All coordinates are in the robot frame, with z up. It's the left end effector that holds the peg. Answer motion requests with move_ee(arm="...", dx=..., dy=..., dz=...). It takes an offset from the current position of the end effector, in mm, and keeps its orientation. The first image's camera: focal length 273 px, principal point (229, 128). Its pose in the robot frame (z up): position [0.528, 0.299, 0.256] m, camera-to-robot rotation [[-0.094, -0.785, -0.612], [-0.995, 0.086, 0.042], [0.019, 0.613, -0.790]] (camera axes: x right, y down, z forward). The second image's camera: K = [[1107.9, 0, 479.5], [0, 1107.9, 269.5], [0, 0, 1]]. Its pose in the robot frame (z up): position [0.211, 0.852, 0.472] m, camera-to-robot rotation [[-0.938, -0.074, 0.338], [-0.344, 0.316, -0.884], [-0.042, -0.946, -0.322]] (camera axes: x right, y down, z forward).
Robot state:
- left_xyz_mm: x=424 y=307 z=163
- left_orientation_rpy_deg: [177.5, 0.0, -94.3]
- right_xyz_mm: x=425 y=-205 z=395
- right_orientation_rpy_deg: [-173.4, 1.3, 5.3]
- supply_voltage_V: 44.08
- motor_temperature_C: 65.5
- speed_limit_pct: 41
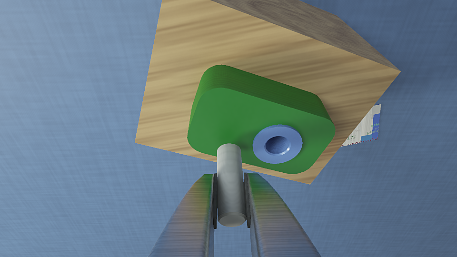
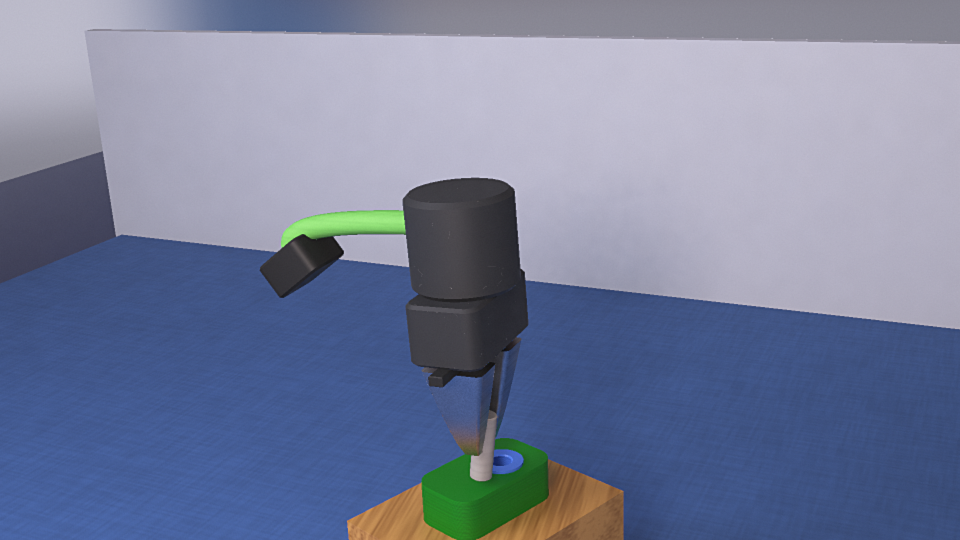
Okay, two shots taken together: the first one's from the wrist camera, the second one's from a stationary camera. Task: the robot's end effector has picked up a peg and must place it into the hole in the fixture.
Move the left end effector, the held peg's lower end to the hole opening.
move_ee(arm="left", dx=-3, dy=-28, dz=-3)
